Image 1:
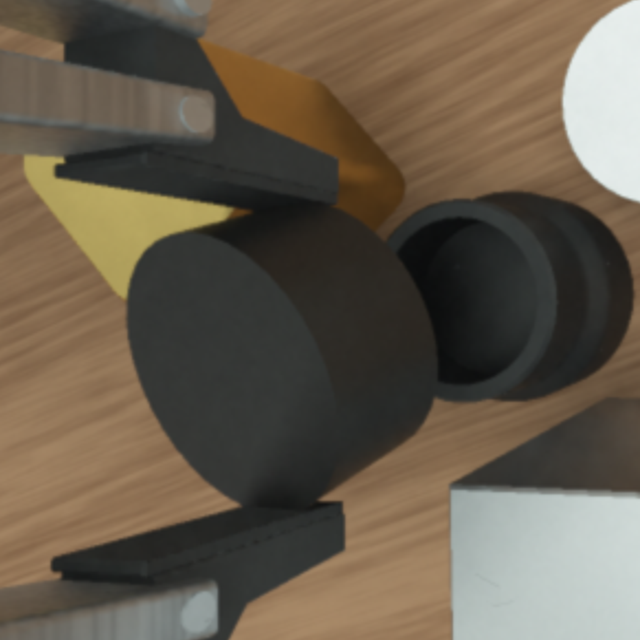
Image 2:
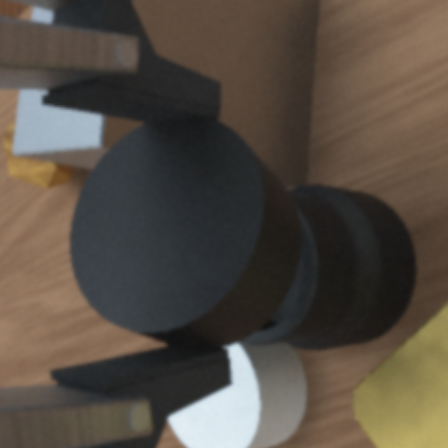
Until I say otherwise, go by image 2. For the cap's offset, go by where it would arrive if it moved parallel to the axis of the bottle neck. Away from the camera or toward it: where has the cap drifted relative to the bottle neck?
Toward it
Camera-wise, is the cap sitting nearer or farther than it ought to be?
nearer
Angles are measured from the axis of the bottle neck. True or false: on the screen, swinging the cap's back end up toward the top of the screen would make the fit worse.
True
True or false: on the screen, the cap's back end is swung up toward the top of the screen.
True
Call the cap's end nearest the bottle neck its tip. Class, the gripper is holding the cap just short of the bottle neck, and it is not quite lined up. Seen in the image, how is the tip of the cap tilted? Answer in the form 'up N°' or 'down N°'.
down 16°
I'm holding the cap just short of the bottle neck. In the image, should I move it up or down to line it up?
down
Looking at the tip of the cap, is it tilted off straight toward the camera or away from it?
Away
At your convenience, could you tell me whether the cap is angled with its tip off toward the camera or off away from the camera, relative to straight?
Away
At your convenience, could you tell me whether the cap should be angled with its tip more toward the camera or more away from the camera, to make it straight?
Toward
